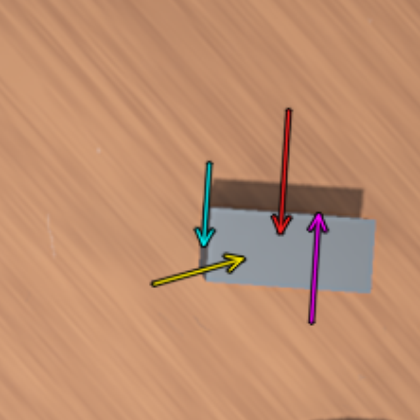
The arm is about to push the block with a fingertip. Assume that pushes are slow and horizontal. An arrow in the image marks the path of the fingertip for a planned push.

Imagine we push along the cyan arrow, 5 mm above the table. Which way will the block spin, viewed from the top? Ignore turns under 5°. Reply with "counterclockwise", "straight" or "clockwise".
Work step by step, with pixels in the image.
The push goes from [209, 163] to [203, 245].
In the image, it goes mostly down.
The center of mass is at [280, 246]. Projected to the push's height, it's at [274, 244].
The push's line passes left of the center of mass.
Pushing down, left of the center of mass, turns it counterclockwise.
Answer: counterclockwise
